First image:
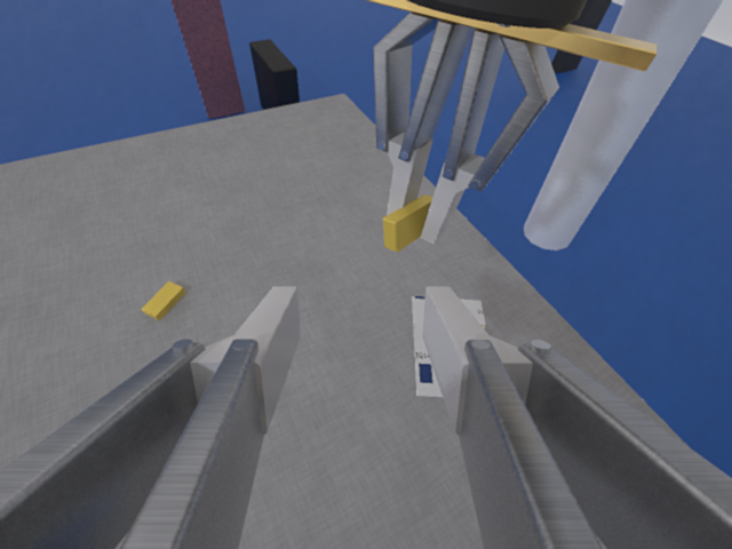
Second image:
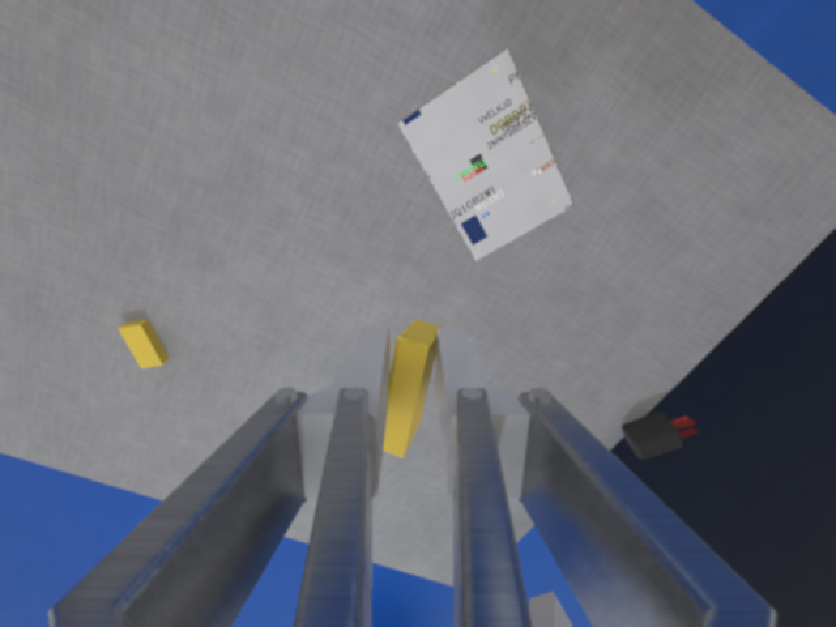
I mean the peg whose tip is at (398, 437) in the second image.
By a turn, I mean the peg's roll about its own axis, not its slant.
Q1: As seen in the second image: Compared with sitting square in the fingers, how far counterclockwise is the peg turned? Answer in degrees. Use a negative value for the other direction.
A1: -16
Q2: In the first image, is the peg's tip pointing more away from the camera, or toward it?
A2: Toward
